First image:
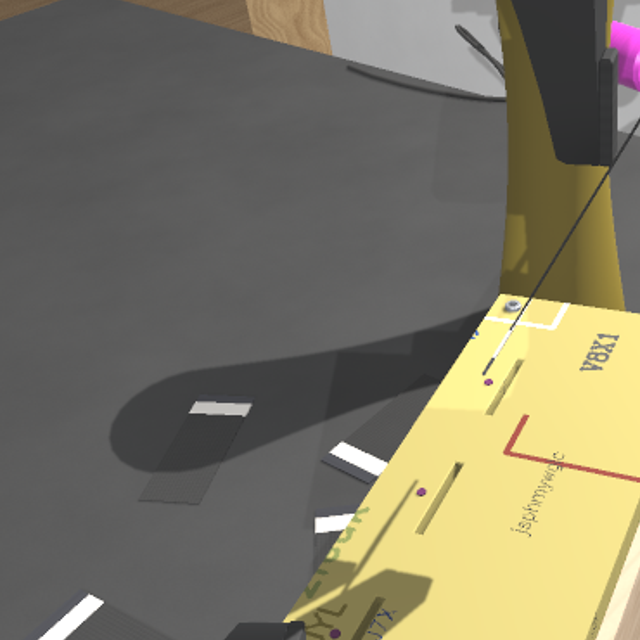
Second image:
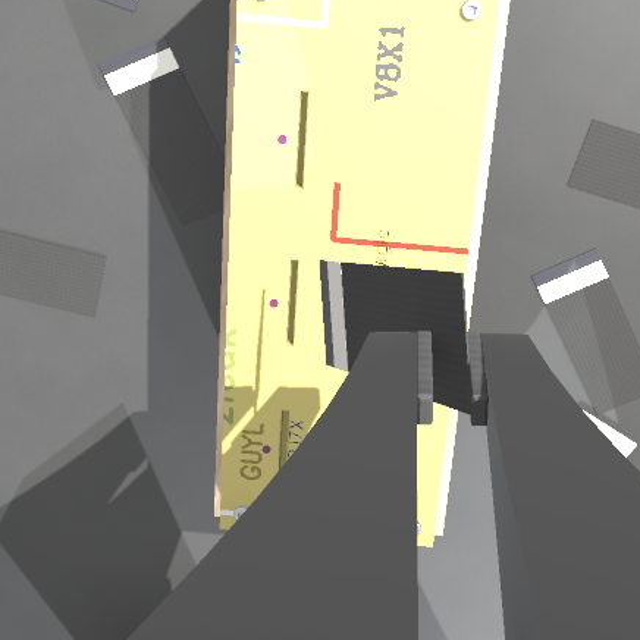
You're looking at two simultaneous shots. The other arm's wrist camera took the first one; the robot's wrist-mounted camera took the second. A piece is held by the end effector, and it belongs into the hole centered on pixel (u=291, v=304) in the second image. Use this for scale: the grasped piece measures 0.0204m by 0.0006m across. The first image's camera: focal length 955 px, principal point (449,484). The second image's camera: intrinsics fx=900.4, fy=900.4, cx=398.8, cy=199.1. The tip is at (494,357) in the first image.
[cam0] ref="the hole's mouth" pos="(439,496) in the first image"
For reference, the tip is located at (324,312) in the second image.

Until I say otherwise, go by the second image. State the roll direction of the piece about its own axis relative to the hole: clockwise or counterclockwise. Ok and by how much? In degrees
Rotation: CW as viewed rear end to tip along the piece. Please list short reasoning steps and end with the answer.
Across its tip, its midline runs from (320,261) to (327,363)
Matched to the hole, that would run from (324,261) to (323,363)
So it's rolled about 5° counterclockwise
Answer: 5 deg counterclockwise
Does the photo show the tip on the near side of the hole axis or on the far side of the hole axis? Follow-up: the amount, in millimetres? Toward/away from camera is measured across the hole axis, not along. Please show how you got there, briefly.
The second image: tip at (324,312), hole at (291,304)
The first image: tip at (494,357), hole at (439,496)
Let g be the gap along the axis, d the offset away from the second image's camera, and s the offset to the right in the second image
s ≈ 7.0 mm
In the second image it looks -0.3 mm out along the axis: 0.43 g + 0.9 d - 0.03 s = -0.3
In the first image it looks 24.8 mm out along the axis: 0.72 g - 0.54 d - 0.43 s = 24.8
Solving: g = 28.4 mm, d = -13.7 mm
Answer: 13.7 mm to the near side
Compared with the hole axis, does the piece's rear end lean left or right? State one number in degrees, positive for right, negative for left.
23
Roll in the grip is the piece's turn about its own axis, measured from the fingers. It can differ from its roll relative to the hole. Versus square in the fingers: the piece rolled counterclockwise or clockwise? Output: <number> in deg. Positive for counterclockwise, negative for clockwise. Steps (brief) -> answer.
Across its tip, its midline runs from (320,261) to (327,363)
Square in the fingers, that would run from (324,261) to (323,363)
So it's rolled about 5° counterclockwise
Answer: 5
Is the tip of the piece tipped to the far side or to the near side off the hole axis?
far side
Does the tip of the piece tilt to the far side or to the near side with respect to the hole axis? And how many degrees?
26 deg to the far side
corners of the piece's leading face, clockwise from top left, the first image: (503,340), (505,342), (484,375), (481,373)
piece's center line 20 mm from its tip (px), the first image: (548,268)
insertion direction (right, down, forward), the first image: [0.09, 0.73, 0.68]
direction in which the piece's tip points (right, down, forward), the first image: [-0.47, 0.73, 0.50]
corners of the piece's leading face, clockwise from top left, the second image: (319,261), (321,261), (328,363), (326,363)
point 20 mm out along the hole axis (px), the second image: (279,345)
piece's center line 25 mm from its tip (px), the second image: (381,325)
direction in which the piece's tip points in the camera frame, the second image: [-0.47, 0.02, 0.88]
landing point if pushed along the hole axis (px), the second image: (335,258)
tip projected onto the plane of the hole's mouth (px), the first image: (502,467)
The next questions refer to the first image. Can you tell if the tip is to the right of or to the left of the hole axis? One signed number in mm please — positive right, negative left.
13.7
